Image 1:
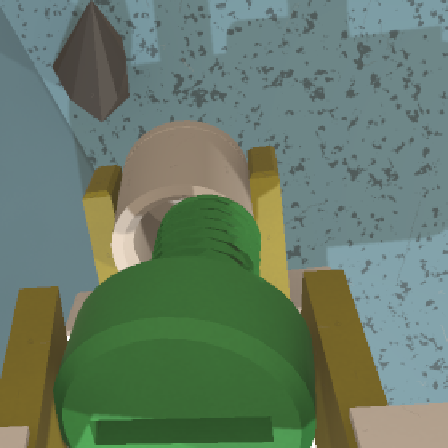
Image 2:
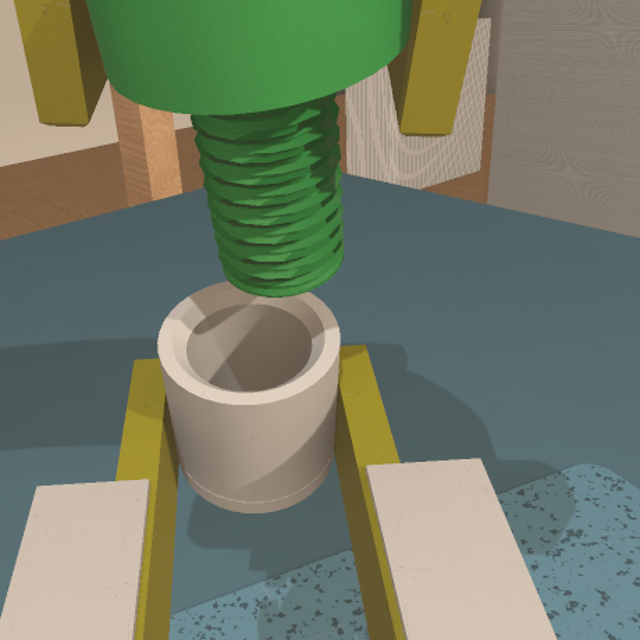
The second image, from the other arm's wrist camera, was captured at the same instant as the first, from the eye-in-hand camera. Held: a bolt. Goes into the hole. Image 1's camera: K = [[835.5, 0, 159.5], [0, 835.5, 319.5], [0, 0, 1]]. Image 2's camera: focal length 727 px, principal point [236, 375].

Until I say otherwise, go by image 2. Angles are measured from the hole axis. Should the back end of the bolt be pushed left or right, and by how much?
Right, 5°

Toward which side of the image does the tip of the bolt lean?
Right

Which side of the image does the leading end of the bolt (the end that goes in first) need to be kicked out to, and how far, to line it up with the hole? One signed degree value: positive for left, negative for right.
5°

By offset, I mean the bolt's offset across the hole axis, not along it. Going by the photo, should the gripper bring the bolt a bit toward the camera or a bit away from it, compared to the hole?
A bit toward the camera, 7.7 mm.

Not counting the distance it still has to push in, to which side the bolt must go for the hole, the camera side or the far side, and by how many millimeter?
To the camera side, 7.7 mm.

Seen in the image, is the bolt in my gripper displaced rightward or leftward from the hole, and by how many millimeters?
Rightward, 6.0 mm
